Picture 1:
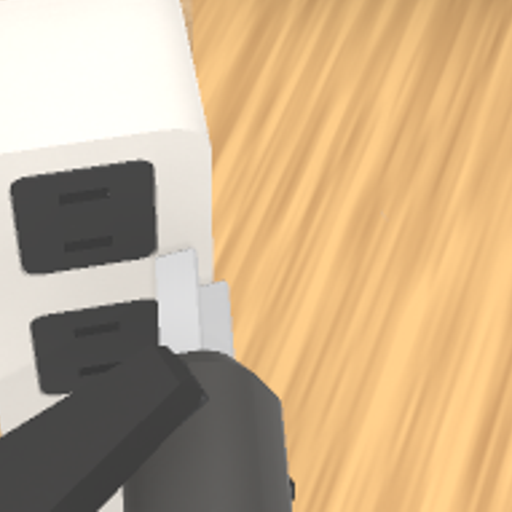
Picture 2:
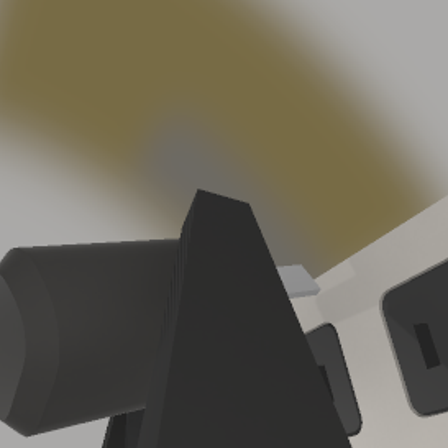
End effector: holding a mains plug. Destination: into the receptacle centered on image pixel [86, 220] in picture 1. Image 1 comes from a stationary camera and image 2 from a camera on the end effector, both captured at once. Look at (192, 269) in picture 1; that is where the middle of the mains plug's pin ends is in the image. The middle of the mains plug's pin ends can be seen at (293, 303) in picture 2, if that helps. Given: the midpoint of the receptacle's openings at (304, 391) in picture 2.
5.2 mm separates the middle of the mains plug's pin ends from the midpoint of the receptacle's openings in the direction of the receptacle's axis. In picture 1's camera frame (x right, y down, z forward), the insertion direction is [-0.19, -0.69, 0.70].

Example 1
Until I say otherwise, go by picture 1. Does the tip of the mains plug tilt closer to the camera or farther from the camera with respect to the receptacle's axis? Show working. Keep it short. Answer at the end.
If it were straight, the mains plug would be seen about 58° from end-on
It's seen about 64° from end-on
Its tail end leans 64 - 58 = 6° farther from the camera, so its tip points closer to the camera
Answer: Closer
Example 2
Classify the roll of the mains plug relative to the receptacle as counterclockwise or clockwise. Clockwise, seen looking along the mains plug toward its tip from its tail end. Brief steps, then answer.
Across its tip, its midline runs from (173, 274) to (211, 264)
Matched to the receptacle, that would run from (171, 270) to (212, 268)
So it's rolled about 23° counterclockwise
Answer: Counterclockwise
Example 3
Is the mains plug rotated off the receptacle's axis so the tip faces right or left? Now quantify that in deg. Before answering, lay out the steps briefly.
Tip at (192, 269)
30 mm back along its center line: (205, 463)
If it were straight, that would be at (226, 450)
The difference has a component of 22.4 px left
At about 7.07 px/mm, that's 22.4 / 7.07 = 3.2 mm
Its tail end leans asin(3.2 / 30) = 6° that way, so its tip points right
Answer: Right, 6°
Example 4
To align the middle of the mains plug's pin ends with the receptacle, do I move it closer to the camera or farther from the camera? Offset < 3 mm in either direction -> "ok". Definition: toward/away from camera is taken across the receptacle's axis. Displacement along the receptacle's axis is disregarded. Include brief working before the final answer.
Picture 1: tip at (192, 269), receptacle at (86, 220)
Picture 2: tip at (293, 303), receptacle at (304, 391)
Let g be the gap along the axis, d the offset away from picture 1's camera, and s the offset to the right in picture 1
s ≈ 14.6 mm
In picture 1 it looks 9.9 mm out along the axis: 0.83 g + 0.56 d - 0.02 s = 9.9
In picture 2 it looks -0.7 mm out along the axis: 0.78 g - 0.62 d + 0.12 s = -0.7
Solving: g = 5.2 mm, d = 10.5 mm
Answer: Closer
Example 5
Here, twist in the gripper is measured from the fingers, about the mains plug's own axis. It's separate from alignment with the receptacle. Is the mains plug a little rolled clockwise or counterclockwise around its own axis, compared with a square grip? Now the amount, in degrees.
0°
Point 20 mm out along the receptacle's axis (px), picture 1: (103, 338)
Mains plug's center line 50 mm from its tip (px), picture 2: (44, 342)
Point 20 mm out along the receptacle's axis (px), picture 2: (219, 404)
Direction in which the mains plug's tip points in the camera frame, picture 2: [0.81, -0.14, 0.57]
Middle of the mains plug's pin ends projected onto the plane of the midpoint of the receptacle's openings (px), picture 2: (314, 302)
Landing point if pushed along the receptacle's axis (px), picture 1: (186, 241)
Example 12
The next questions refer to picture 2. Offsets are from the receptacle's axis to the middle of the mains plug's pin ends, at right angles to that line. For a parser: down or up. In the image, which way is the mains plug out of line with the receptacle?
up
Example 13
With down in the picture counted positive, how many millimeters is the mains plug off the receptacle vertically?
-17.0 mm
